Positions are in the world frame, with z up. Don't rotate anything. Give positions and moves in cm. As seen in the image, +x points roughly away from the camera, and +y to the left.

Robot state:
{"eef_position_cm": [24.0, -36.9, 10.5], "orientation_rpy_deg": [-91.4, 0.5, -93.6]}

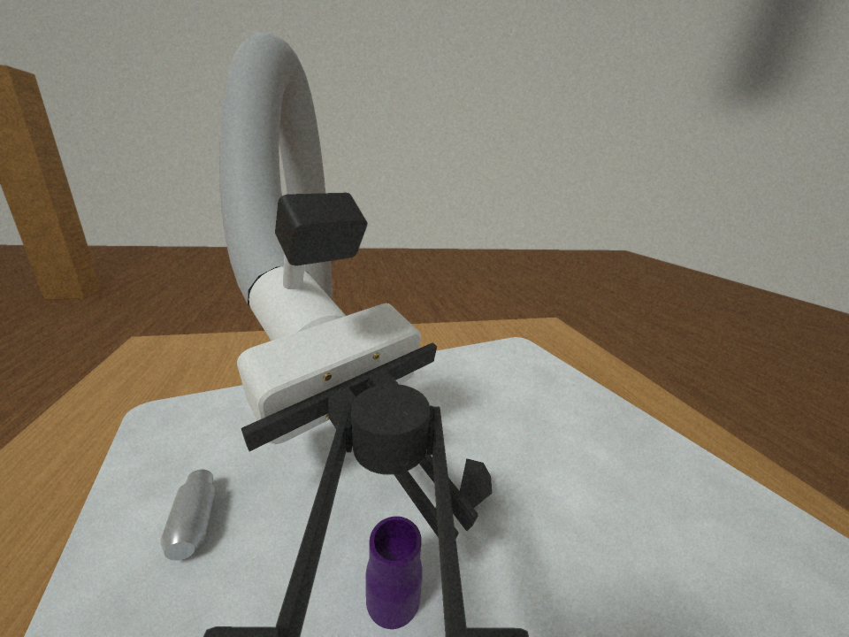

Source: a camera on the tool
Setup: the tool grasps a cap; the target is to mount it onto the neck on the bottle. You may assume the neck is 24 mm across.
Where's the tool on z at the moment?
10.5 cm
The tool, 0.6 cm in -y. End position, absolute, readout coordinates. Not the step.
[24.0, -37.5, 10.5]
